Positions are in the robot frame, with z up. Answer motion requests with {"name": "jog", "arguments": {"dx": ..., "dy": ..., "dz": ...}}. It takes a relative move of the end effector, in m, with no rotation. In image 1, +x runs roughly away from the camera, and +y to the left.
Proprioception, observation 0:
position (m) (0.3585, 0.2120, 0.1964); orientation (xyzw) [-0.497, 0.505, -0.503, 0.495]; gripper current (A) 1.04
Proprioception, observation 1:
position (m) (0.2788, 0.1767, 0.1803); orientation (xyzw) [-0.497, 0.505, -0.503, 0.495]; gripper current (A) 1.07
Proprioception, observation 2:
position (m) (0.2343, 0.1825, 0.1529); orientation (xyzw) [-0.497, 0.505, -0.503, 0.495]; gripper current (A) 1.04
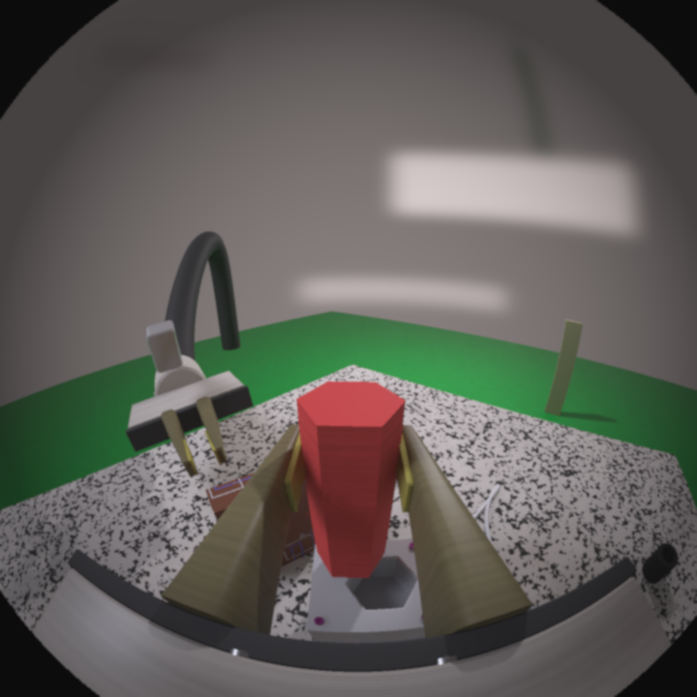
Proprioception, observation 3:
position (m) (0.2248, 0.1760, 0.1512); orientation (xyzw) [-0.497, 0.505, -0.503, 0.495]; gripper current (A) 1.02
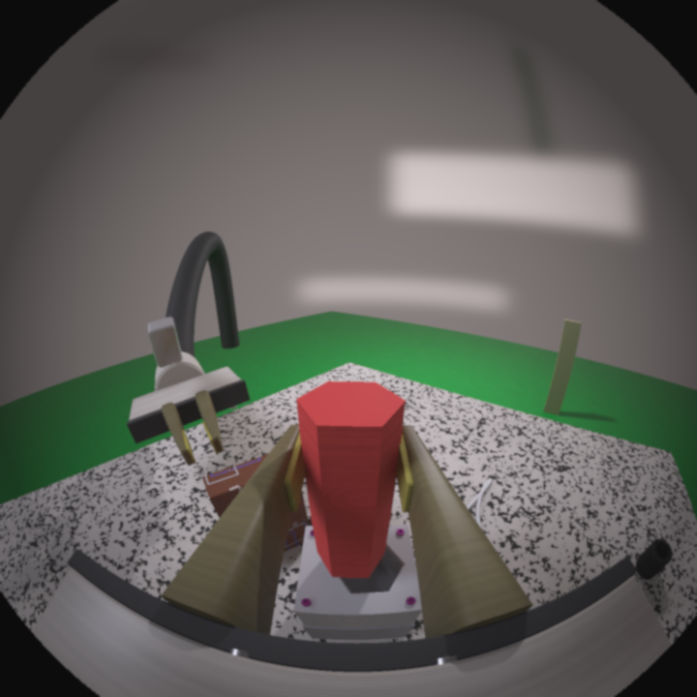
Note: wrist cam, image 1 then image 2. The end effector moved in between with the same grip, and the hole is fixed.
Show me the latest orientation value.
[-0.497, 0.505, -0.503, 0.495]
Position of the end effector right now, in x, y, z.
(0.2248, 0.1760, 0.1512)
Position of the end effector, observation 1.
(0.2788, 0.1767, 0.1803)
